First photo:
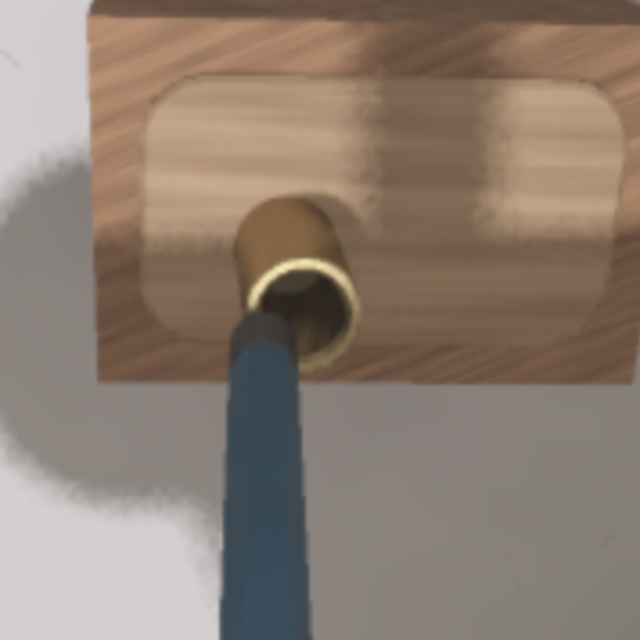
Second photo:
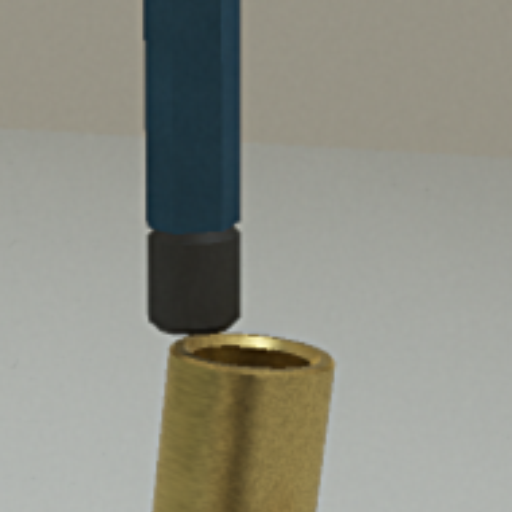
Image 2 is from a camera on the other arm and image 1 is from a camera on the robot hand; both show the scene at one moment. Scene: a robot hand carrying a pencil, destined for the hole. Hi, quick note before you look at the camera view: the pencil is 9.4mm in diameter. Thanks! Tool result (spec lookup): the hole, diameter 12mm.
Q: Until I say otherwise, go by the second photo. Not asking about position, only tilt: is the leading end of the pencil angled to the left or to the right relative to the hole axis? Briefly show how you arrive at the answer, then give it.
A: Leading end at (194, 327)
30 mm back along its center line: (191, 28)
If it were straight, that would be at (226, 27)
The difference has a component of 34.1 px to the left
At about 10.34 px/mm, that's 34.1 / 10.34 = 3.3 mm
Its rear end leans asin(3.3 / 30) = 6° that way, so its leading end points to the right
=> right
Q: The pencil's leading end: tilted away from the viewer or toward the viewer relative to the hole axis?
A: away
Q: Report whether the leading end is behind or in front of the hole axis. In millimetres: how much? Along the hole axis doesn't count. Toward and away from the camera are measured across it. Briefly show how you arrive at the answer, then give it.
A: The second photo: leading end at (194, 327), hole at (252, 351)
The first photo: leading end at (263, 341), hole at (303, 316)
Let g be the gap along the axis, d the offset away from the second photo's camera, and s the offset to the right in the second photo
s ≈ -6.1 mm
In the second photo it looks 1.9 mm out along the axis: 0.97 g + 0.23 d = 1.9
In the first photo it looks 1.8 mm out along the axis: 0.31 g - 0.8 d - 0.52 s = 1.8
Solving: g = 1.4 mm, d = 2.3 mm
=> 2.3 mm behind
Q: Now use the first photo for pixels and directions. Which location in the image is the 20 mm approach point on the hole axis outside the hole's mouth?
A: (315, 363)
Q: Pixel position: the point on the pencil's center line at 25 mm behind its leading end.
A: (263, 423)
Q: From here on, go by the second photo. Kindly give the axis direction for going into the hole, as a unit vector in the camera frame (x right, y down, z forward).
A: [-0.04, 0.94, 0.33]
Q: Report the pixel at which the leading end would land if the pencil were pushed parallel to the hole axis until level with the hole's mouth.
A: (192, 341)
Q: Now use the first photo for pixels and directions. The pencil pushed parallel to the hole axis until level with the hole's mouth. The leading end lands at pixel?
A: (262, 338)
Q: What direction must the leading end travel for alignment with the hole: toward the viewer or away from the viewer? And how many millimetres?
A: 1.8 mm toward
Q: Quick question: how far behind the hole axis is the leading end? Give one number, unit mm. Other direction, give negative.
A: 1.8
